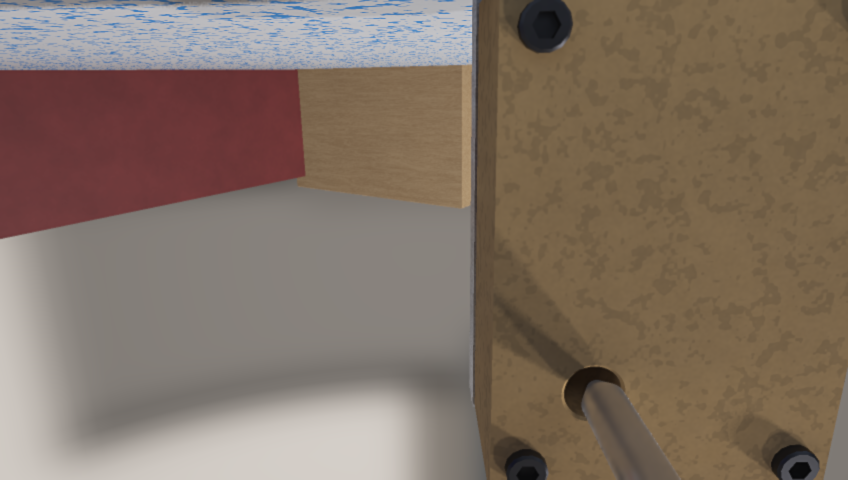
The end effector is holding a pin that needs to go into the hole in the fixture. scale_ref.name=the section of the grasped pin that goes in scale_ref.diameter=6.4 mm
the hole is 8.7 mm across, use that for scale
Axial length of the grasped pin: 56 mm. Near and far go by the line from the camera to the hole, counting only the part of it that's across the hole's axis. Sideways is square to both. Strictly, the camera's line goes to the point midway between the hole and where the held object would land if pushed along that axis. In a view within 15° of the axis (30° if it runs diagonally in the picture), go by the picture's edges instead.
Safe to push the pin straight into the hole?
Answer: Yes. It's lined up and straight, so push it straight in.
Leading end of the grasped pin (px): (595, 388)
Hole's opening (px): (593, 393)
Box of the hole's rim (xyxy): [564, 368, 622, 418]
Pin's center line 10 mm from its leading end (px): (618, 428)
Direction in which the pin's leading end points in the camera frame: [-0.01, -0.28, 0.96]

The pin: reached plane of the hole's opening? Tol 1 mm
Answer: Yes
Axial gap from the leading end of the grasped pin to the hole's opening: 0 mm
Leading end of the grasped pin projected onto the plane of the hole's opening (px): (595, 388)
